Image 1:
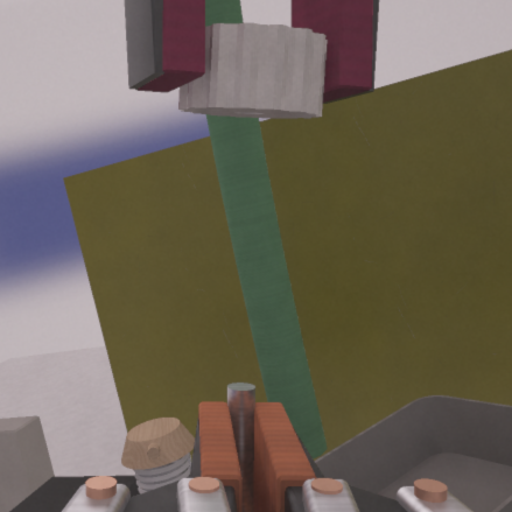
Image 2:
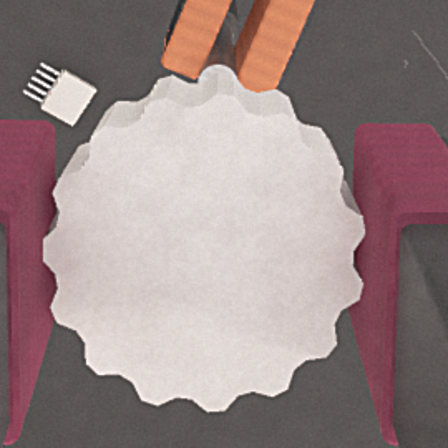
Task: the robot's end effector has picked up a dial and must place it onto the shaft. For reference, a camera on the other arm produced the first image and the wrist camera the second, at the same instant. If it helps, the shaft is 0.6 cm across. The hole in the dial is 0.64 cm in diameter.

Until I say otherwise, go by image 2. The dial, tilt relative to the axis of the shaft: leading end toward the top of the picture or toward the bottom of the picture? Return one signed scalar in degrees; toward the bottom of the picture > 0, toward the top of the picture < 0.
+5.3
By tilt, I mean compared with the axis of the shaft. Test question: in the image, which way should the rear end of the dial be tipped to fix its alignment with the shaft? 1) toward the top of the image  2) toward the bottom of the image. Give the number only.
2
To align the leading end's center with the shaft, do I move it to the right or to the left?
right
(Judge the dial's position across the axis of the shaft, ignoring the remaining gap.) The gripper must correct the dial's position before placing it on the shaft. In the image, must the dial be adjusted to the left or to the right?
To the right
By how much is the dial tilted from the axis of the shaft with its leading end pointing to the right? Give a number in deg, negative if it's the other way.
+0.6
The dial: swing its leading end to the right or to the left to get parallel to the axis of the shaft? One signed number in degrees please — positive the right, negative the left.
-0.6
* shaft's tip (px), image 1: (241, 386)
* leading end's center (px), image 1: (249, 113)
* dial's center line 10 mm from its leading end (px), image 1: (252, 66)
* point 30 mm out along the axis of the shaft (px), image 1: (242, 248)
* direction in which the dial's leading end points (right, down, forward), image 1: [-0.05, 0.99, 0.11]
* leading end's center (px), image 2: (206, 213)
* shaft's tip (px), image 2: (217, 84)
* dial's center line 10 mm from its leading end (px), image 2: (204, 238)
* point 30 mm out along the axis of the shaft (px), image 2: (219, 136)
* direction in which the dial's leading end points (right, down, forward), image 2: [-0.02, -0.09, 1.00]
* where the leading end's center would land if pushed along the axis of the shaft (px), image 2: (207, 87)
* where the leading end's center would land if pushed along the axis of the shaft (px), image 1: (247, 385)
